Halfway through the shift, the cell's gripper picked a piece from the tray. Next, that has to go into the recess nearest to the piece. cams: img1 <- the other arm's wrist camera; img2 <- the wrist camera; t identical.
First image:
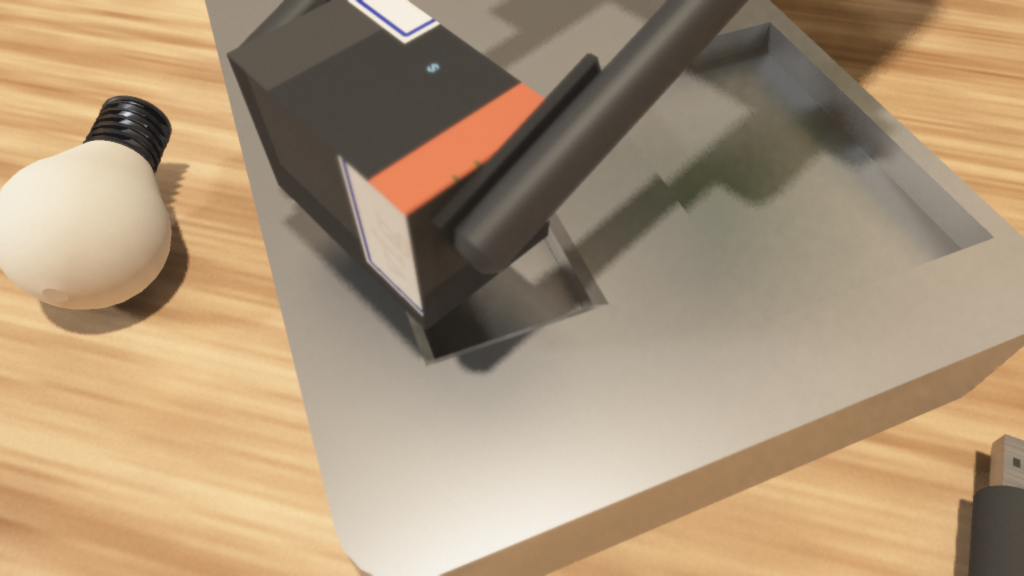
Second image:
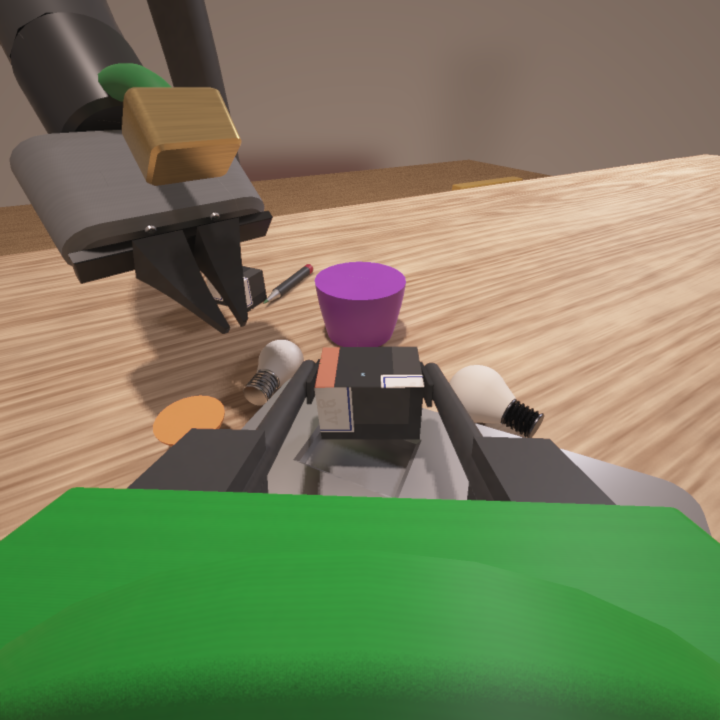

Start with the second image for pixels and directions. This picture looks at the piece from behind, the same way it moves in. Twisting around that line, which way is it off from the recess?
Counterclockwise.

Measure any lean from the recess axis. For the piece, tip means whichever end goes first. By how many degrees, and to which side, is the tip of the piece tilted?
2° to the right

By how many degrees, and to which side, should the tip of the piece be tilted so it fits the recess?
2° to the left

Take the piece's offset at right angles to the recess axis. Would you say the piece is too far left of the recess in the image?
No

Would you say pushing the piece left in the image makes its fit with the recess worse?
No

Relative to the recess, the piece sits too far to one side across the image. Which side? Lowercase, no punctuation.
right

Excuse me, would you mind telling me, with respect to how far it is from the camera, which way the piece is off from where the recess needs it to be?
Too far from the camera

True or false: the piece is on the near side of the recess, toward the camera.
False

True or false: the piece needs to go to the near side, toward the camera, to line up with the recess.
True
